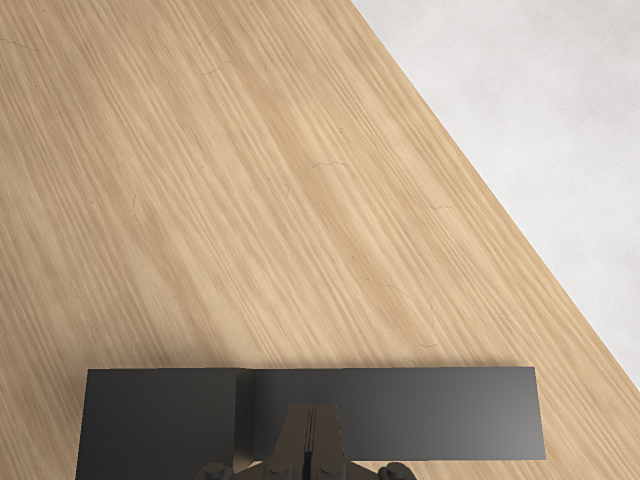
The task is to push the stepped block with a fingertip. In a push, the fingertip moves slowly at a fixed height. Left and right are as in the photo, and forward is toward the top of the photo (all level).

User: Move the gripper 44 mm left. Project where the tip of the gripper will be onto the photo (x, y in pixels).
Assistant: [177, 432]

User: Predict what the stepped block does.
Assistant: It slides along with almost no turn.

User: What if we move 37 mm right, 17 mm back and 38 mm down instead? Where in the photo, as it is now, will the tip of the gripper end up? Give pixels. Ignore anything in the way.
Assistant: [412, 468]

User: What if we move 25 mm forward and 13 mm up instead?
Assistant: [311, 348]

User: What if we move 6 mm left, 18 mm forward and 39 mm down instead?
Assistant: [301, 373]

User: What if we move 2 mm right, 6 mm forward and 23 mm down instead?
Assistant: [322, 406]
